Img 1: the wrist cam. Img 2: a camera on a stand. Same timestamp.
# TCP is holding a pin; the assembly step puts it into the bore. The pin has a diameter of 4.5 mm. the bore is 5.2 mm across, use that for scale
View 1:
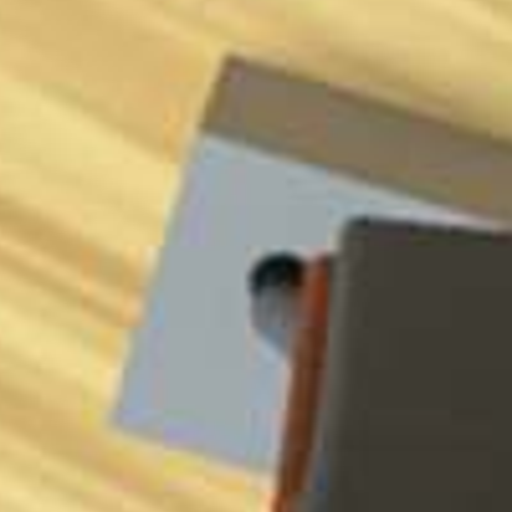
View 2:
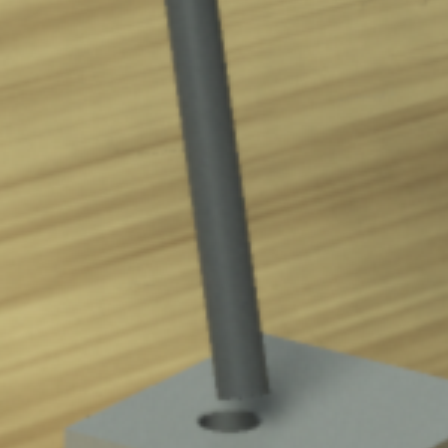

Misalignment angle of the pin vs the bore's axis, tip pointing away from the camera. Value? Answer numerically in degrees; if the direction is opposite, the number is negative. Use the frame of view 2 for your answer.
-21.4
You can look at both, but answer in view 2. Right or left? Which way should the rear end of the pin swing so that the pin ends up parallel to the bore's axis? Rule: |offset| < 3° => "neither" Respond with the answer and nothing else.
Right
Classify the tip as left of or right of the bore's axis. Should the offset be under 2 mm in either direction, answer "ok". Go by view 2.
ok
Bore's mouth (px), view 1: x=282, y=284
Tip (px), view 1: x=278, y=312
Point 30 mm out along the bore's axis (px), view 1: x=242, y=478
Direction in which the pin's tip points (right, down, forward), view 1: [-0.28, 0.03, 0.96]
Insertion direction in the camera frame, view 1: [0.03, -0.23, 0.97]
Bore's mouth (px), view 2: x=228, y=420
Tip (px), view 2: x=243, y=397
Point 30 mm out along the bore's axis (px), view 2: x=235, y=80
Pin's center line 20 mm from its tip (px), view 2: x=212, y=162
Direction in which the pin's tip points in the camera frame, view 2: [0.13, 0.99, -0.04]
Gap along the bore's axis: 2.3 mm
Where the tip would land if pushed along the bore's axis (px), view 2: x=243, y=423
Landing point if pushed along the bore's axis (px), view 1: x=281, y=299
